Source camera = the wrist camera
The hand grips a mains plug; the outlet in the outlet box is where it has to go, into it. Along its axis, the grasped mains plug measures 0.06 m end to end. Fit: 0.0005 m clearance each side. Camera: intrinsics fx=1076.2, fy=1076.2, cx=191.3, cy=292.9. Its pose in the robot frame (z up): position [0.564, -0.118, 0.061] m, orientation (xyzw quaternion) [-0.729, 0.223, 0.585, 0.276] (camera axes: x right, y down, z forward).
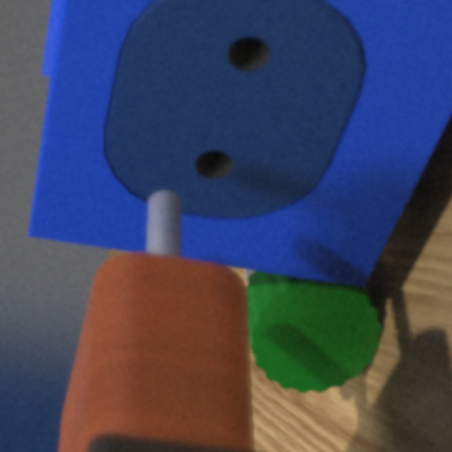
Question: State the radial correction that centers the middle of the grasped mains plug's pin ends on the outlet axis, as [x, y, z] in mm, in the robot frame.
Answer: [17.6, 0.0, -7.1]
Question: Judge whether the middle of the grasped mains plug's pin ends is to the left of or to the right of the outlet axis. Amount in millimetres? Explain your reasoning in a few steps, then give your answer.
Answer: Tip at (151, 249), outlet at (230, 112)
Gap along the axis ≈ 10.2 mm
Pushed straight in, it lands at (152, 198)
Its miss has a component of 77.6 px to the left
Scale that way ≈ 7.24 px/mm
Offset = 77.6 / 7.24 = 10.7 mm
Answer: left, 10.7 mm
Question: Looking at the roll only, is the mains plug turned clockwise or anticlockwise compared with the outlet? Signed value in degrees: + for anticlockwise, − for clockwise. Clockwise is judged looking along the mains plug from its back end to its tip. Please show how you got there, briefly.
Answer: Across its tip, its midline runs from (136, 247) to (166, 252)
Matched to the outlet, that would run from (136, 247) to (166, 252)
So it's rolled about 0°
Answer: 0
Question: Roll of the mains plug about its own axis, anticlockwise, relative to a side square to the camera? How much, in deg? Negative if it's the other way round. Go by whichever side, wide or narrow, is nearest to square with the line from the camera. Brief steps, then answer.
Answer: Across its tip, its midline runs from (136, 247) to (166, 252)
Square to the camera, that would run from (135, 249) to (166, 250)
So it's rolled about 10° clockwise
Answer: -10
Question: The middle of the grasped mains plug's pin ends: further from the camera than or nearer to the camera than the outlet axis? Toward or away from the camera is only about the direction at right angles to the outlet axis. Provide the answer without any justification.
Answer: further
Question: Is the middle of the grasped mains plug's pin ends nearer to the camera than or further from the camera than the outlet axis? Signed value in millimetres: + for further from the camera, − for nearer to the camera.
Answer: 15.7
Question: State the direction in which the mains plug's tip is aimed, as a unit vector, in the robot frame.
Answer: [0.00, 1.00, 0.00]
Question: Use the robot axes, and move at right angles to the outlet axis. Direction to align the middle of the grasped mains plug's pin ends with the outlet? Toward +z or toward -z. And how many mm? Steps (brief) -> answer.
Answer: Move to the right ≈ 10.7 mm, along [0.21, 0.00, -0.98]
Move further from the camera ≈ -15.7 mm, along [-0.98, 0.00, -0.21]
z: 10.7 × -0.98 + -15.7 × -0.21 = -7.2 mm
Answer: -z, 7.2 mm
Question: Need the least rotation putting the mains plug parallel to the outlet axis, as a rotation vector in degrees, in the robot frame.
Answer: [0, 0, 0]
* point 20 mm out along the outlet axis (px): (234, 217)
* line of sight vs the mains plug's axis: 46°
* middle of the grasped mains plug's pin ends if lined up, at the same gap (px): (232, 163)
